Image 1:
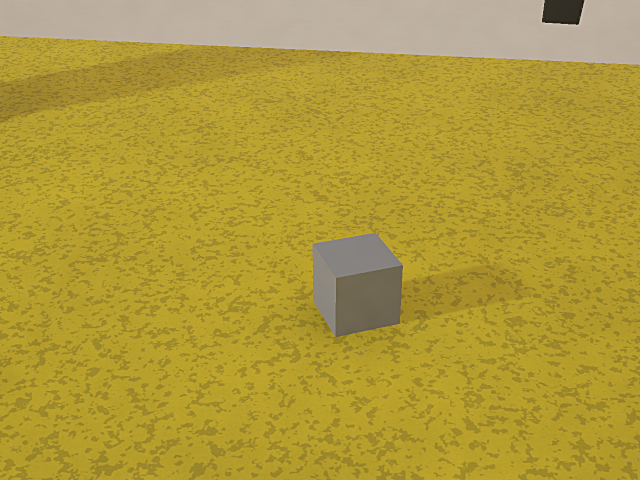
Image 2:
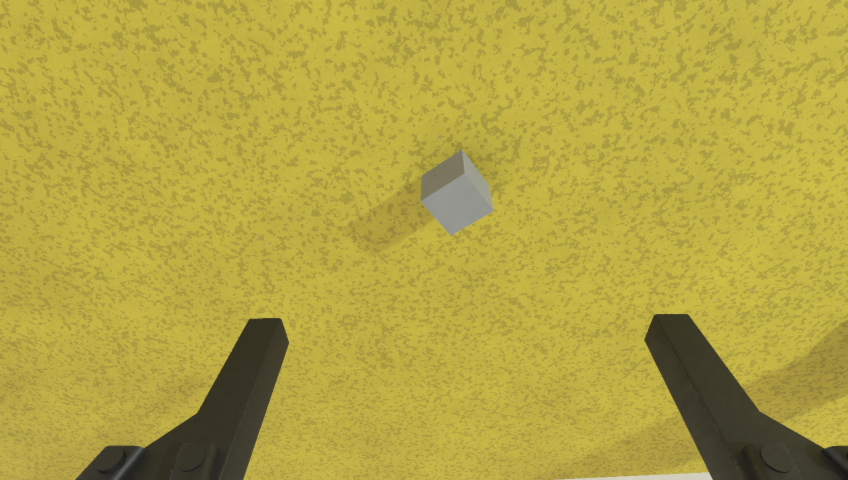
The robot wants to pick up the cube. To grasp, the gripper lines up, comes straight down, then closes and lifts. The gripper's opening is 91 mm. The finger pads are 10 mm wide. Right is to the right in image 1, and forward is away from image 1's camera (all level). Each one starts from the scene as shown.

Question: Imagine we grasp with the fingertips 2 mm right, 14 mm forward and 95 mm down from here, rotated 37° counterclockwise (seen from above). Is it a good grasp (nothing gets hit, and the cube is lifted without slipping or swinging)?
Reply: Yes.

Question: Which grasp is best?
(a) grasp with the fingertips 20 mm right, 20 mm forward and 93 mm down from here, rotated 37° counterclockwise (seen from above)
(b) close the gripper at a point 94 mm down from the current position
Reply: (a)

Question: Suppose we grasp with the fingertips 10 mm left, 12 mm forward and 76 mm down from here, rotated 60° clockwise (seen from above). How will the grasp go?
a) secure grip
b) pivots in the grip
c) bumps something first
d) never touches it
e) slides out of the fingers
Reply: d

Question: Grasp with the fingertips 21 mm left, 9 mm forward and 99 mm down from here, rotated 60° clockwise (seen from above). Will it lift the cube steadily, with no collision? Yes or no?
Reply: No

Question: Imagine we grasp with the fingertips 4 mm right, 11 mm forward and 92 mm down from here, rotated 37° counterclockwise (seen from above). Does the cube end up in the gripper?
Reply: Yes

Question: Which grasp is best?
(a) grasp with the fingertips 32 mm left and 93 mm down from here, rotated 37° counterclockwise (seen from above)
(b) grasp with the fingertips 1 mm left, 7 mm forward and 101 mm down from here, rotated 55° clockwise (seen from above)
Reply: (b)

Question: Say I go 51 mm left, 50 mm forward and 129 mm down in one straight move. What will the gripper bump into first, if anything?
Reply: The cube

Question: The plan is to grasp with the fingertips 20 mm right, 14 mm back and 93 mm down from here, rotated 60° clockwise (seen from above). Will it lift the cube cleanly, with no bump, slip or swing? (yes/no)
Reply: no

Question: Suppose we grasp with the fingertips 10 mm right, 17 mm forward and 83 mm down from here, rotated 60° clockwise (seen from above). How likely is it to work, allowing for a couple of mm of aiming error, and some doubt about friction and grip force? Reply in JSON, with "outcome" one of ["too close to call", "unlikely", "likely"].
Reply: {"outcome": "too close to call"}

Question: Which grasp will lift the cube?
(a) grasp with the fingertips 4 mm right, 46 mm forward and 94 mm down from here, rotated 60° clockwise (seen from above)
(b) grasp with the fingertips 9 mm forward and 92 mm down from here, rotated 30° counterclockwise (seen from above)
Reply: (b)

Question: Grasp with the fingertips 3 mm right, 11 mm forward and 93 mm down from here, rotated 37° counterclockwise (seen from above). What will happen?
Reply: It's held firmly, and lifts cleanly.
